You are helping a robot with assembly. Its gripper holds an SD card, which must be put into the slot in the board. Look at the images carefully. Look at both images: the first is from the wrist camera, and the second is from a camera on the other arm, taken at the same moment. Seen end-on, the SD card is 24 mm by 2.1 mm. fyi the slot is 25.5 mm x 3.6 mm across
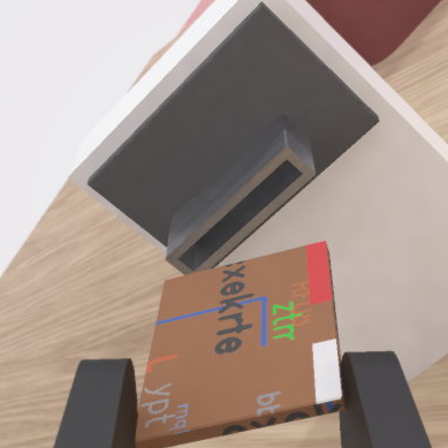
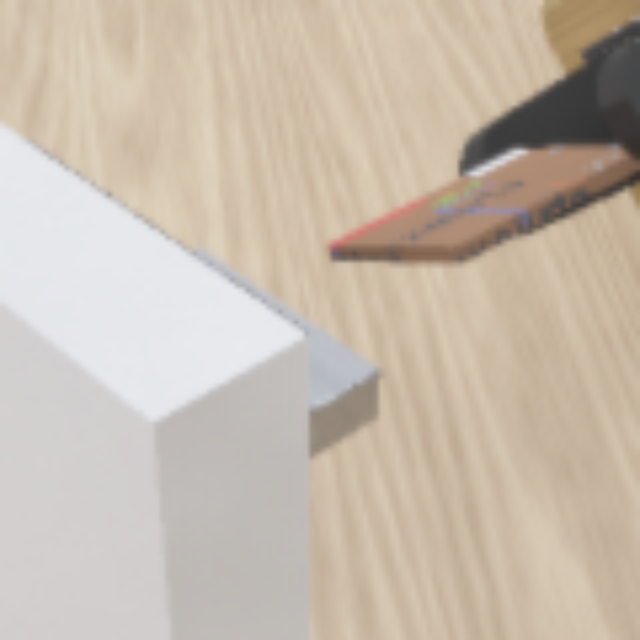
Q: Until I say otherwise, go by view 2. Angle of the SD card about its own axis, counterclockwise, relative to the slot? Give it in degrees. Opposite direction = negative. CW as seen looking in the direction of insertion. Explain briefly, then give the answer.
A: Across its leading end, its midline runs from (386, 246) to (392, 263)
Matched to the slot, that would run from (389, 247) to (389, 262)
So it's rolled about 28° clockwise
=> -28

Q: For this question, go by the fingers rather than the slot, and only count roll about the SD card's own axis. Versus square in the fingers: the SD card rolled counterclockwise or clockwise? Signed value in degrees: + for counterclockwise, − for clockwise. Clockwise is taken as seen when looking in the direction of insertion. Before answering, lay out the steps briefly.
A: Across its leading end, its midline runs from (386, 246) to (392, 263)
Square in the fingers, that would run from (385, 246) to (394, 263)
So it's rolled about 17° counterclockwise
=> 17

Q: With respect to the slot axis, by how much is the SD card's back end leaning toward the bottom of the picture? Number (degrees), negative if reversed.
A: 1

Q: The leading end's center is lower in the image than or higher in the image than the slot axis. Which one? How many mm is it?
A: Higher, 1.7 mm

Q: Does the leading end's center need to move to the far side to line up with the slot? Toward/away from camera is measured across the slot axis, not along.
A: No

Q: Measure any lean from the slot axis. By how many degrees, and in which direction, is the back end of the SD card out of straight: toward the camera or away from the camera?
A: 2°, toward the camera

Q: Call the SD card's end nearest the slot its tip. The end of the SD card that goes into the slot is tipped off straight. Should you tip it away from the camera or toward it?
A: toward
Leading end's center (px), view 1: (246, 265)
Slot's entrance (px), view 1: (238, 217)
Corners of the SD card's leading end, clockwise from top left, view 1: (164, 279), (325, 239), (329, 251), (169, 290)
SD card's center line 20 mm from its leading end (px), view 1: (241, 355)
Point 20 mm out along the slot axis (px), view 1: (237, 286)
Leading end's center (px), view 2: (389, 254)
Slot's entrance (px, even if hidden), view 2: (285, 329)
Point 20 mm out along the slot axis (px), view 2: (419, 255)
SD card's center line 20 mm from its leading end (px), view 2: (515, 189)
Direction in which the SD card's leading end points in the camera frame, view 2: [-0.75, 0.45, -0.49]
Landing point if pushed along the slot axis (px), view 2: (272, 318)
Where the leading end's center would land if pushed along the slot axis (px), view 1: (245, 208)
